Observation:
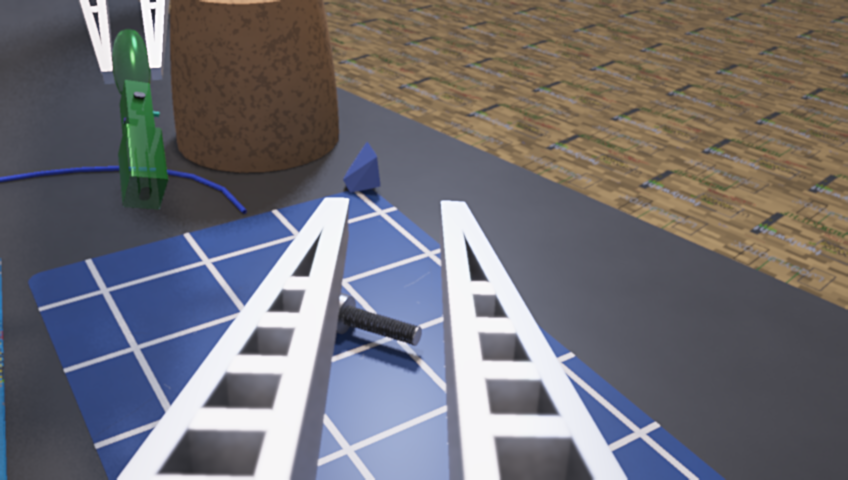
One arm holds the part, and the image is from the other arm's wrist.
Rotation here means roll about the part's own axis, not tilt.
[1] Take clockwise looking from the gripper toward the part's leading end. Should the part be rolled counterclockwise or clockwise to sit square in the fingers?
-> clockwise
